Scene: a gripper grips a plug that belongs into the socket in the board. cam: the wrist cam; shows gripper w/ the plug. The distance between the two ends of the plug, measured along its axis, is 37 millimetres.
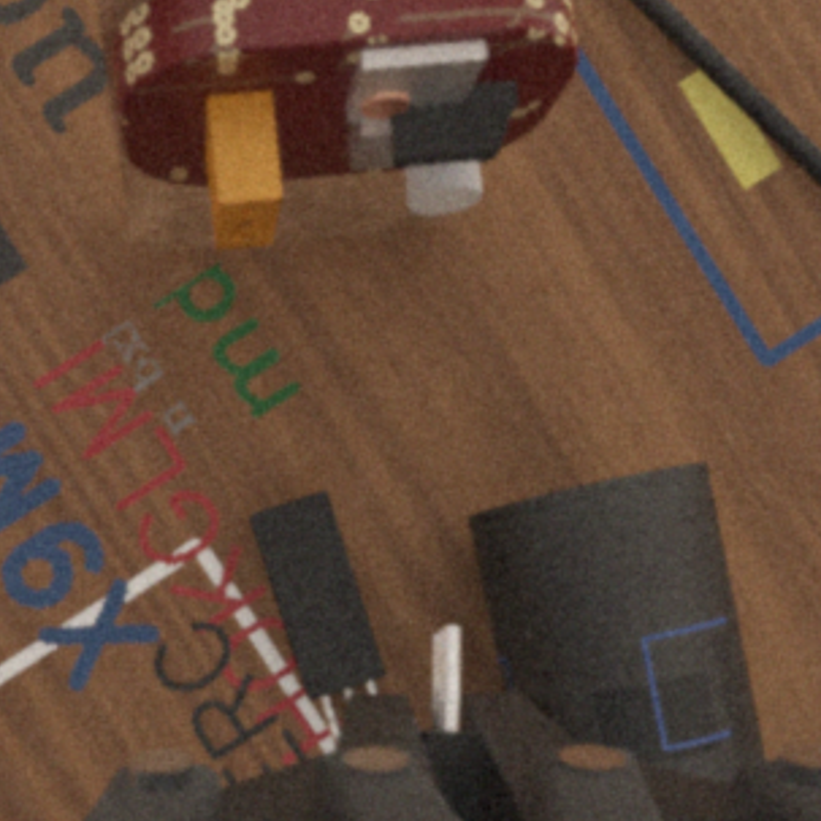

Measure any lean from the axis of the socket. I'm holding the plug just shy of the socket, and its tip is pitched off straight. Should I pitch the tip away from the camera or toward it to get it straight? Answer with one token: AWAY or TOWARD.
TOWARD
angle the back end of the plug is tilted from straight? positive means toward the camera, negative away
+6°
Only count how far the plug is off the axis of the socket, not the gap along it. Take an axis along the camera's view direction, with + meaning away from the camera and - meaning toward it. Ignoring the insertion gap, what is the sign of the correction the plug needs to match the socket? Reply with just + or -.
+
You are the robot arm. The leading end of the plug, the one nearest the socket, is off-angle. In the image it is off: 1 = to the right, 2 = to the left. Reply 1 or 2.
1
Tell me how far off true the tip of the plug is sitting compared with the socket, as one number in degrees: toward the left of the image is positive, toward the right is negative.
-8°
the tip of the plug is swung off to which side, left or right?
right
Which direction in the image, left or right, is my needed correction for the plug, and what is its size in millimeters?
Left, 14.3 mm
